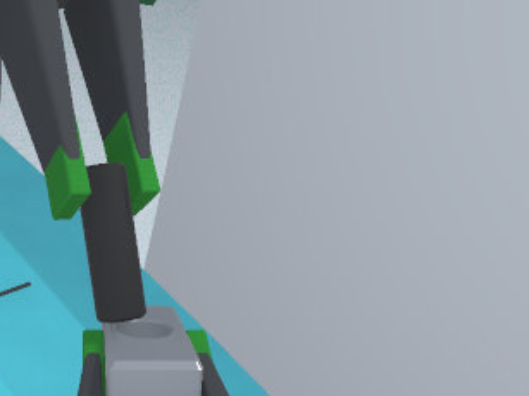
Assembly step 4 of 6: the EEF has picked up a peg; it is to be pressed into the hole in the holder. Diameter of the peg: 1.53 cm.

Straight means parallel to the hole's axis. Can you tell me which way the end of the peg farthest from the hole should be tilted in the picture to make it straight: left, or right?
Right
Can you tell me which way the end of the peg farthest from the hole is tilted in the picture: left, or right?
Left
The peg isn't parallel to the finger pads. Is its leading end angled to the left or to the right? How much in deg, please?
4 degrees right
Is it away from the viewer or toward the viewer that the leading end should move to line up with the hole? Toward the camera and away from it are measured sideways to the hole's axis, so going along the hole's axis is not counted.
Toward
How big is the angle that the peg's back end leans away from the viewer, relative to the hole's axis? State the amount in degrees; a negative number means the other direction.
10
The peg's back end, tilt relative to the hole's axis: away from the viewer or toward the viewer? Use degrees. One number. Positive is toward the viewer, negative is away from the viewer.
-10
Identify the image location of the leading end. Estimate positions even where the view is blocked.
[121, 318]
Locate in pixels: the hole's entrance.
[145, 328]
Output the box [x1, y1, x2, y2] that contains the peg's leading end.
[100, 314, 143, 323]
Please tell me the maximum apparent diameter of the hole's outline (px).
54
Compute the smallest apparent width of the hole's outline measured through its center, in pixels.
18
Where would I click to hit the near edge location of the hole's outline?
[145, 337]
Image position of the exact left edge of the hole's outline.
[118, 327]
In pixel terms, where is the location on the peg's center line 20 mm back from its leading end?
[112, 253]
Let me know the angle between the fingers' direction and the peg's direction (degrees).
17
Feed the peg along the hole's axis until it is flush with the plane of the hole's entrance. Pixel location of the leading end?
[121, 324]
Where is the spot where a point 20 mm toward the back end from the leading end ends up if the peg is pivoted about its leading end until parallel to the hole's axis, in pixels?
[123, 253]
